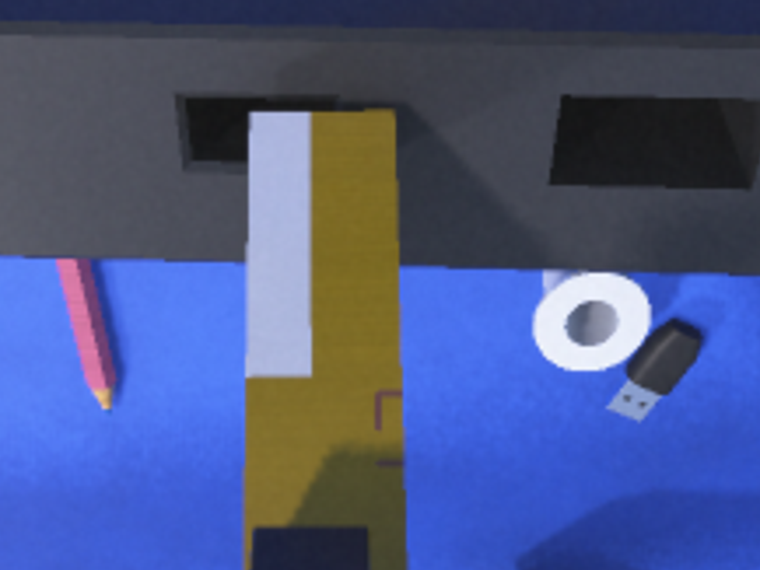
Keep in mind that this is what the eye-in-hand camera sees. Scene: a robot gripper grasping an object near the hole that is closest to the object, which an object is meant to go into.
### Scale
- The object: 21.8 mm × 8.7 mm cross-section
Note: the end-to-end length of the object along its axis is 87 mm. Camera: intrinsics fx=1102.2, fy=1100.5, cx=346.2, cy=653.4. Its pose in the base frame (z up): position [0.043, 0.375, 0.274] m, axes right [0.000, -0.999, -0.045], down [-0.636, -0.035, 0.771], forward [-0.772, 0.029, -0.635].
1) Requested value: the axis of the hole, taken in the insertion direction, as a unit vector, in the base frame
[0.00, 0.00, -1.00]
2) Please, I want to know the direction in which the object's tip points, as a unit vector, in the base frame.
[0.40, 0.05, -0.92]
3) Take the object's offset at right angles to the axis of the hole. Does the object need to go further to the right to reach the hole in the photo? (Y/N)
N
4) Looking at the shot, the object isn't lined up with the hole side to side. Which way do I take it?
Left
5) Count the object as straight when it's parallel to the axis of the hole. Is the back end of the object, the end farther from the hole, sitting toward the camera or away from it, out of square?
Away from it
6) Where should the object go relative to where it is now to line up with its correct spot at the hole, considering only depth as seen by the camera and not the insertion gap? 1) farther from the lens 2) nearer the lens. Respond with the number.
1
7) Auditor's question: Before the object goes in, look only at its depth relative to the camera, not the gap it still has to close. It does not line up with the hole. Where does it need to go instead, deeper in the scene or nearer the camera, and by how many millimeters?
Deeper in the scene, 4 mm
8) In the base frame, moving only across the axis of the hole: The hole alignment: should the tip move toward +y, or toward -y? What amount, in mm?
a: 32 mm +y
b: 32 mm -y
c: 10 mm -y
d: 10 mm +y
d
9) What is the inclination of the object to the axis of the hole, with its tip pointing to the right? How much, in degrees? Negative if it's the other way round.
-7.5
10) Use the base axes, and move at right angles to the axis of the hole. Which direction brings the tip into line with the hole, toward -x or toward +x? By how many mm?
-x, 2 mm
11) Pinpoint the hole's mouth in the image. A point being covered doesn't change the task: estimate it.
(260,135)
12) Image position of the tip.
(323,132)
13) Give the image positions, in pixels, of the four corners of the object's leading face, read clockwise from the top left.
(249,112), (394,110), (392,151), (254,153)
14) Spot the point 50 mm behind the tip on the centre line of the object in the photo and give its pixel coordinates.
(324,424)
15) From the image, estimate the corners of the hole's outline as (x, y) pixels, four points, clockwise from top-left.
(183,101), (333,104), (334,168), (190,165)
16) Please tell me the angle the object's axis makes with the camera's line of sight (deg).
48.6°
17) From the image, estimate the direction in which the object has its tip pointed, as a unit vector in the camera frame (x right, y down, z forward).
[-0.01, -0.96, 0.28]
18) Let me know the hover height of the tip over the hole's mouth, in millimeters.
2 mm
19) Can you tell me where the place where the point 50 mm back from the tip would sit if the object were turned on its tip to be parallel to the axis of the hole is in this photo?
(299,319)
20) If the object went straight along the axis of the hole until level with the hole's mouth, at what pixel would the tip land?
(323,125)
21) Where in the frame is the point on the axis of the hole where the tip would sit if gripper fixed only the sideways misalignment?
(258,142)
